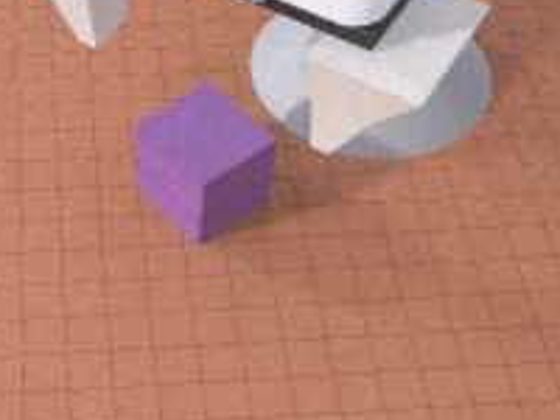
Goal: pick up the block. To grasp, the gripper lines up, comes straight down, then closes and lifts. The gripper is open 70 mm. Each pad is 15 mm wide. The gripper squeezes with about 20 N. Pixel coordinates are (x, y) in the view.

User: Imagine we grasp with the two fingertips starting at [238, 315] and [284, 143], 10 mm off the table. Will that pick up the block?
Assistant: No.
